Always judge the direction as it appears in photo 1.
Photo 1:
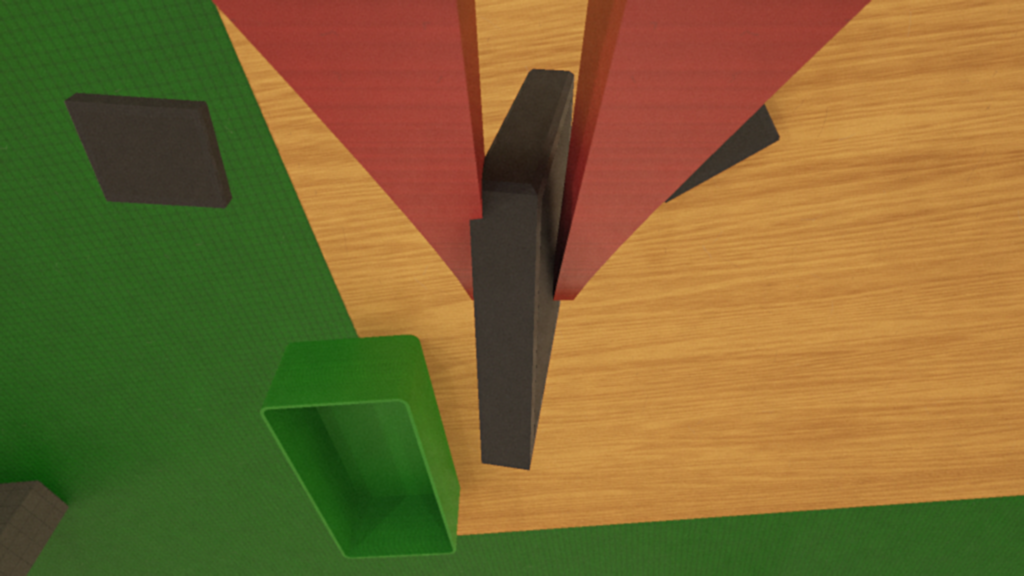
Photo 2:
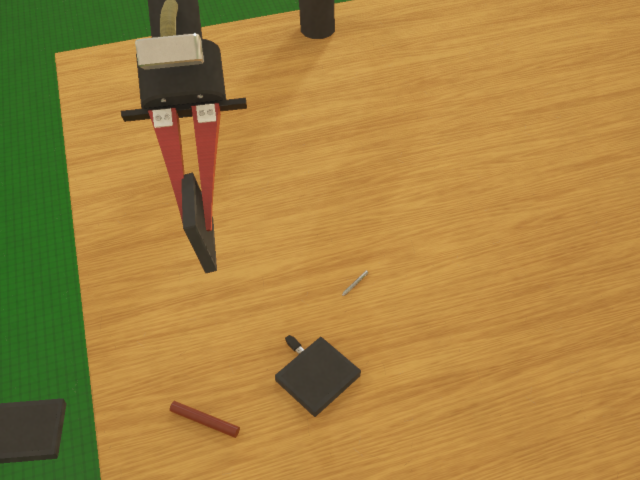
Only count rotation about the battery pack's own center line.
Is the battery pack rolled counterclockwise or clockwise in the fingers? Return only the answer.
clockwise
